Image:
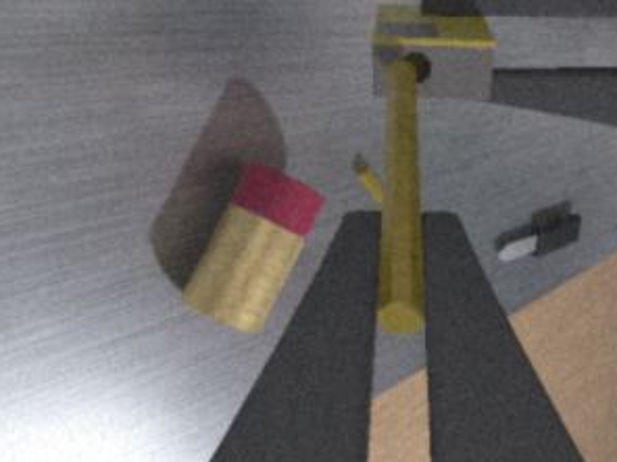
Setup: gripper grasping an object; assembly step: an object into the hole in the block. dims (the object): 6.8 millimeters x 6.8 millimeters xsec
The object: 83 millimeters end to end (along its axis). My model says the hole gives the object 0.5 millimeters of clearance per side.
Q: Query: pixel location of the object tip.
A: (401, 73)

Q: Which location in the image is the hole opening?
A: (415, 68)

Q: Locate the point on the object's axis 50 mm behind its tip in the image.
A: (401, 189)

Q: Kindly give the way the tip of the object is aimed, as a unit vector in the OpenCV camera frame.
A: [-0.04, -0.67, 0.74]

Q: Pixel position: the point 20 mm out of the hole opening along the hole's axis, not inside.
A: (416, 94)

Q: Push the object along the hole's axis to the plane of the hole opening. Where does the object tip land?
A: (402, 69)

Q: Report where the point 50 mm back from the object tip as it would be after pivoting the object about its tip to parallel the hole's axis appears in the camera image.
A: (400, 156)

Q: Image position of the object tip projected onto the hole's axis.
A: (415, 72)

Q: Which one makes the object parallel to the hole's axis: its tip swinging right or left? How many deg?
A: 0 degrees

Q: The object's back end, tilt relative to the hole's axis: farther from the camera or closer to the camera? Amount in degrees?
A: farther, 8 degrees

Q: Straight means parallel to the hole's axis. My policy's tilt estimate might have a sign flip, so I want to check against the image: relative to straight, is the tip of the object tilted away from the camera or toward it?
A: The tip is tilted toward the camera.
